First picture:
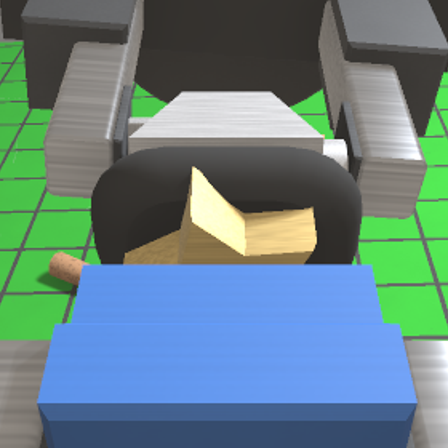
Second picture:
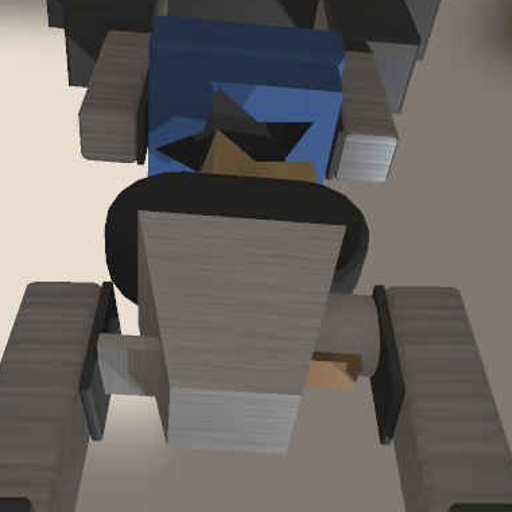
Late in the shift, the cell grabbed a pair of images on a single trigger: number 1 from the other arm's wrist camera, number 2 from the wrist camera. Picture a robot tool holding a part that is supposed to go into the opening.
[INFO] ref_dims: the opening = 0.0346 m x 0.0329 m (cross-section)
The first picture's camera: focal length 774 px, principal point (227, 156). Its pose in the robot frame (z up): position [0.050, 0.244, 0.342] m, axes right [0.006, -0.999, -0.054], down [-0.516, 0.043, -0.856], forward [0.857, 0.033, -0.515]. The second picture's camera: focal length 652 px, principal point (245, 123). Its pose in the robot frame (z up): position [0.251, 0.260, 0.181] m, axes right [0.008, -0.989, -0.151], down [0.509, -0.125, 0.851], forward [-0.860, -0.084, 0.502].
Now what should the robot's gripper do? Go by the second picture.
It's lined up and straight, so push it straight in.
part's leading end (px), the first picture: (226, 294)
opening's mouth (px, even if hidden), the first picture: (227, 353)
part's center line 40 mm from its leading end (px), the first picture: (226, 146)
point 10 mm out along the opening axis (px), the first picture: (227, 302)
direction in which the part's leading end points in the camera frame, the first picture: [0.00, 0.60, -0.80]
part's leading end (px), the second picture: (237, 193)
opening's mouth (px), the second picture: (238, 155)
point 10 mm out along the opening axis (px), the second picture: (238, 187)
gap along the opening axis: 11.6 mm
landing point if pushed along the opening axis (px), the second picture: (238, 156)
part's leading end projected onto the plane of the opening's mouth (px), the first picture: (226, 352)
